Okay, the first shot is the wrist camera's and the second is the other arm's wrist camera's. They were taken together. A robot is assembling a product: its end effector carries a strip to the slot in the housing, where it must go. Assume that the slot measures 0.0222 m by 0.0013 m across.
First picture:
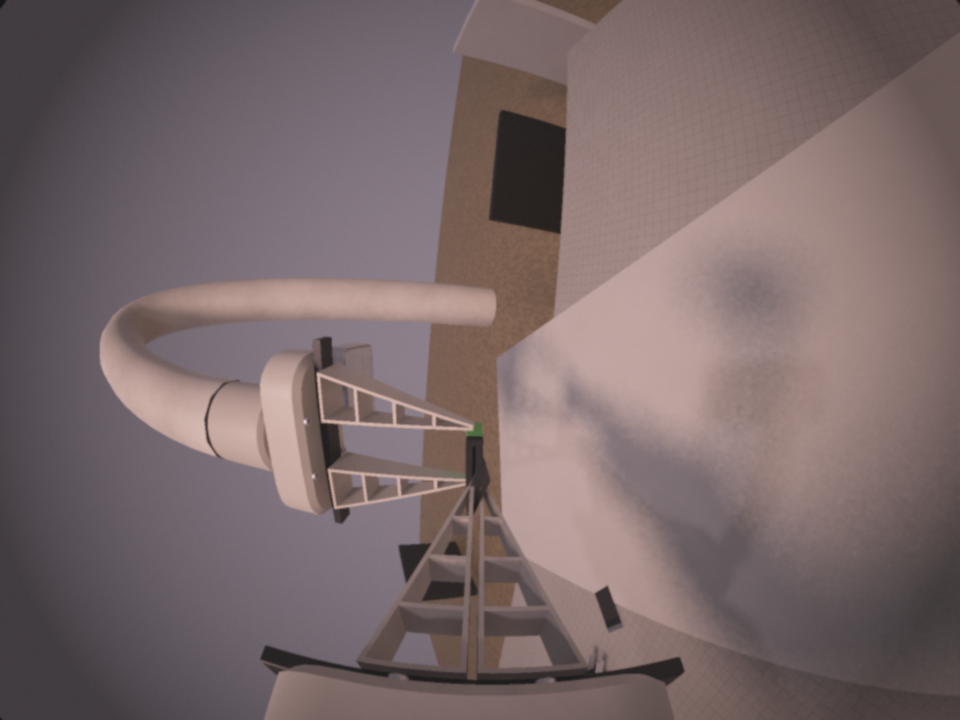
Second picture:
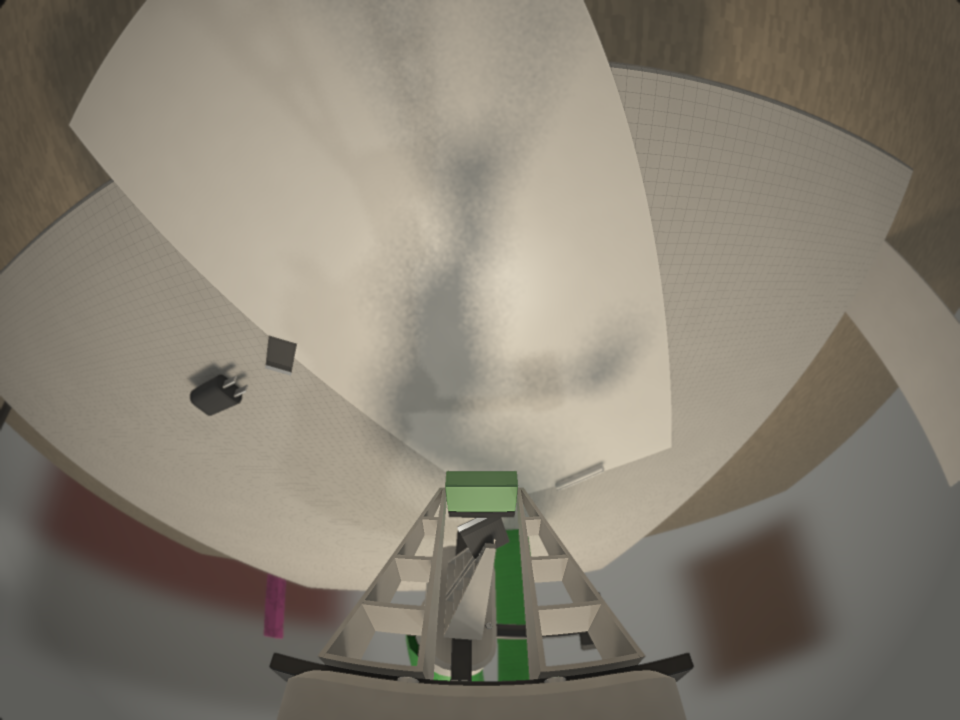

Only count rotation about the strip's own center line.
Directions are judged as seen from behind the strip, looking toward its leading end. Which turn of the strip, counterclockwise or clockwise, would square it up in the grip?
counterclockwise

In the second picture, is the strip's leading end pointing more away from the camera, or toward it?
toward

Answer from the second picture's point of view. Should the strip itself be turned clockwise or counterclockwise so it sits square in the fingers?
clockwise

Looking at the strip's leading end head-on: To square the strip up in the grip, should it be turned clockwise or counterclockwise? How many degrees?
clockwise, 23.4 degrees
